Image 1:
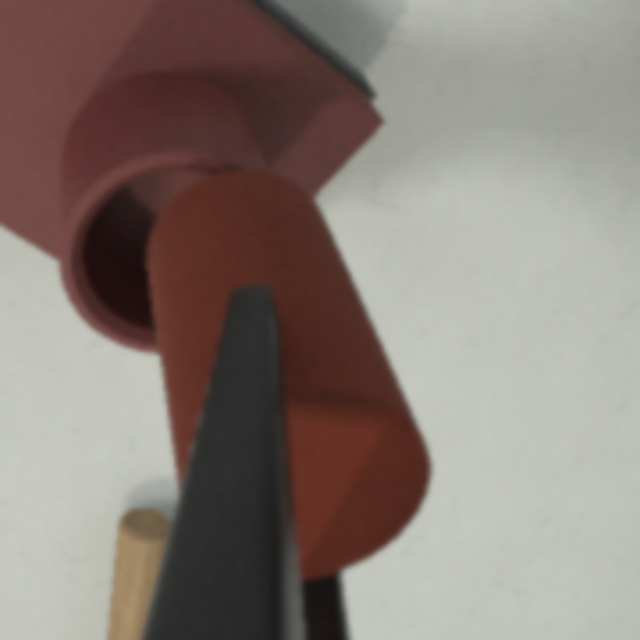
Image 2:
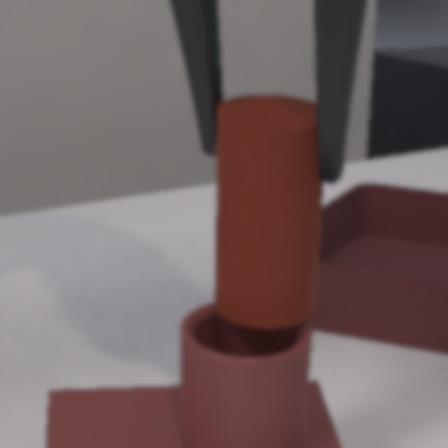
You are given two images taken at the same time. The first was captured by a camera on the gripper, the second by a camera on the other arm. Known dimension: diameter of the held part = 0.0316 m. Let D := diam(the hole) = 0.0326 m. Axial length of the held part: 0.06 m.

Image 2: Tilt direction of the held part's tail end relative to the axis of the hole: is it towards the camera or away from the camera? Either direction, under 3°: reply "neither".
neither
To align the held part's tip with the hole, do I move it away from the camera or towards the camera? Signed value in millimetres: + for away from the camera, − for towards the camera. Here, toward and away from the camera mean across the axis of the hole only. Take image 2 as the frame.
-9.6
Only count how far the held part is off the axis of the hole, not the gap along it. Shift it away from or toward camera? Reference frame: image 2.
Toward
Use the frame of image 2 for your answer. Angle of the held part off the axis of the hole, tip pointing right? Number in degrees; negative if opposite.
0
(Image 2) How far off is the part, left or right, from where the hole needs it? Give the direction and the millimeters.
5.2 mm right
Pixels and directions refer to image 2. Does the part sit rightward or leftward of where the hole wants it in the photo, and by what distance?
Rightward, 5.2 mm
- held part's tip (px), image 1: [239, 253]
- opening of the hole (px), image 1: [176, 259]
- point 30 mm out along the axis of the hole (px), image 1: [193, 358]
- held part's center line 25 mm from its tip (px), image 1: [262, 335]
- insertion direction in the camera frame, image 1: [-0.18, -0.60, 0.78]
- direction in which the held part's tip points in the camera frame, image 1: [-0.18, -0.60, 0.78]
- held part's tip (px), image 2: [264, 304]
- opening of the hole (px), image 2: [246, 328]
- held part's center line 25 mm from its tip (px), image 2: [268, 229]
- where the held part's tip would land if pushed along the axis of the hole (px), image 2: [264, 314]
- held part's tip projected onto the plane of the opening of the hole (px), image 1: [236, 244]
